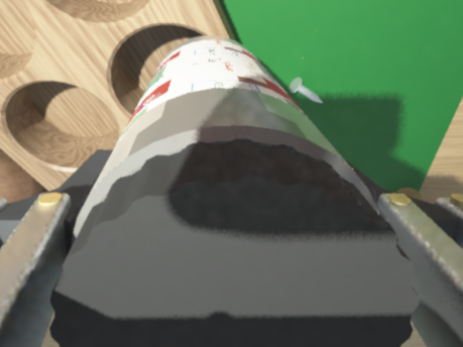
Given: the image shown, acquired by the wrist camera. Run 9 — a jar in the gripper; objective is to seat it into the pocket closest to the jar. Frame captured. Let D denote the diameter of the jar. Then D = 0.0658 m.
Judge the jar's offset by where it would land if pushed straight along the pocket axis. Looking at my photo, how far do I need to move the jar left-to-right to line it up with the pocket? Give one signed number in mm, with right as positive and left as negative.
-23.6 mm

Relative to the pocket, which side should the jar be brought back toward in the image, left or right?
Left

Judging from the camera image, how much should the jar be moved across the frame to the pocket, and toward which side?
23.6 mm toward the left

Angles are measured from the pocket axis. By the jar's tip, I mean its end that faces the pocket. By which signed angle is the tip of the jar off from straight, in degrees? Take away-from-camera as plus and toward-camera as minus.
+14°

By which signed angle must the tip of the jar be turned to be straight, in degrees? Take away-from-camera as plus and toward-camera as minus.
-14°

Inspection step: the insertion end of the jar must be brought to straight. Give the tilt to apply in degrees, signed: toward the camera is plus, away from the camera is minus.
14°
